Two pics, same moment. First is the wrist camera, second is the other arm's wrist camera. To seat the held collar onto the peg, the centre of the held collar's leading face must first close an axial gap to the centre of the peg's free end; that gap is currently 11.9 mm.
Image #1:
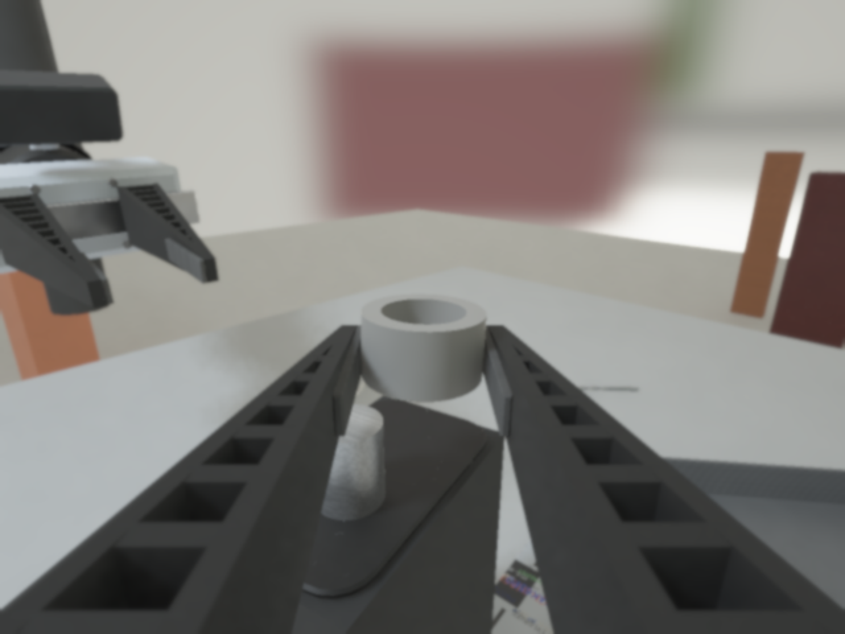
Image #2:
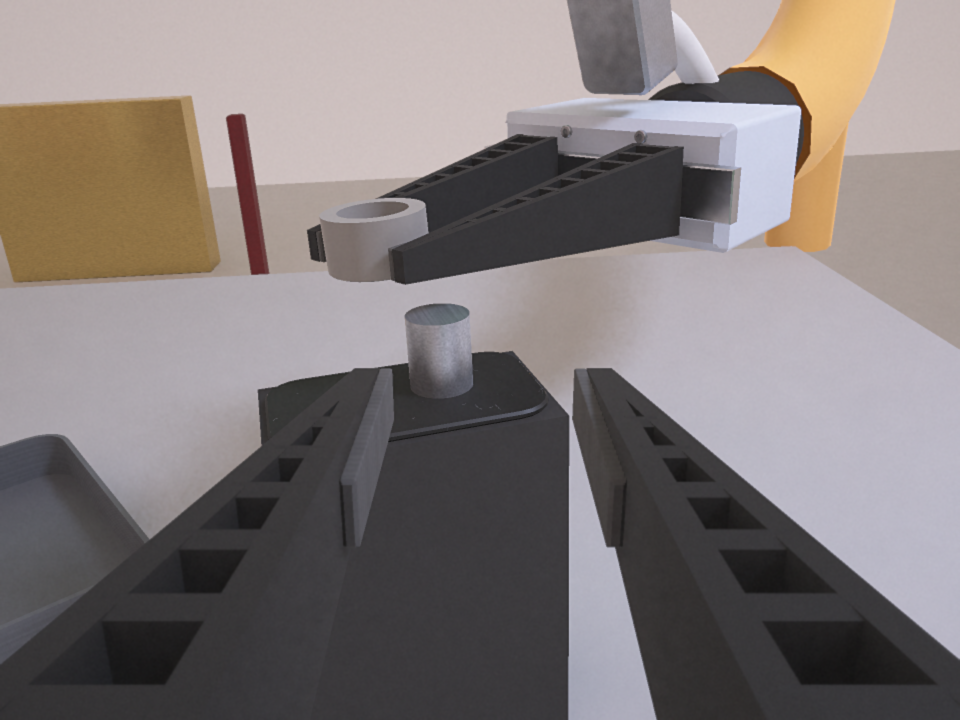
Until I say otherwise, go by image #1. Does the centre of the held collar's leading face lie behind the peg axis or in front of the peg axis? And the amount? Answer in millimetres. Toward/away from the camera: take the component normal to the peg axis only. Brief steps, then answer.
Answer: Image #1: lower end at (421, 374), peg at (346, 422)
Image #2: lower end at (380, 266), peg at (437, 314)
Let g be the gap along the axis, d the offset away from image #1's camera, and s the offset to the right in image #1
s ≈ 19.7 mm
In image #1 it looks 10.3 mm out along the axis: 0.85 g + 0.52 d - 0.05 s = 10.3
In image #2 it looks 15.2 mm out along the axis: 0.94 g - 0.25 d + 0.23 s = 15.2
Solving: g = 11.9 mm, d = 2.2 mm
=> behind, 2.2 mm
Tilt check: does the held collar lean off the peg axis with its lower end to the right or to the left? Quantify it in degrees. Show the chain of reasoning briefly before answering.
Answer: Lower end at (421, 374)
10 mm back along its center line: (423, 337)
If it were straight, that would be at (422, 337)
The difference has a component of 1.1 px to the right
At about 4.02 px/mm, that's 1.1 / 4.02 = 0.3 mm
Its back end leans asin(0.3 / 10) = 2° that way, so its lower end points to the left
=> left, 2°
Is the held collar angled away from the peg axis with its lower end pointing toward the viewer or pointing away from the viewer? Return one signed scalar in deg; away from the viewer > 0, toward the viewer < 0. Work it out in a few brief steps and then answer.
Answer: If it were straight, the held collar would be seen about 64° from end-on
It's seen about 65° from end-on
Its back end leans 65 - 64 = 1° away from the viewer, so its lower end points toward the viewer
=> -1
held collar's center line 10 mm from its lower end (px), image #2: (375, 233)
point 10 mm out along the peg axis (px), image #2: (434, 281)
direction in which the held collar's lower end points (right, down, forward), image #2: [0.08, 0.92, 0.39]
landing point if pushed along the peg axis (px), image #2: (383, 304)
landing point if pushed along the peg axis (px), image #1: (421, 415)
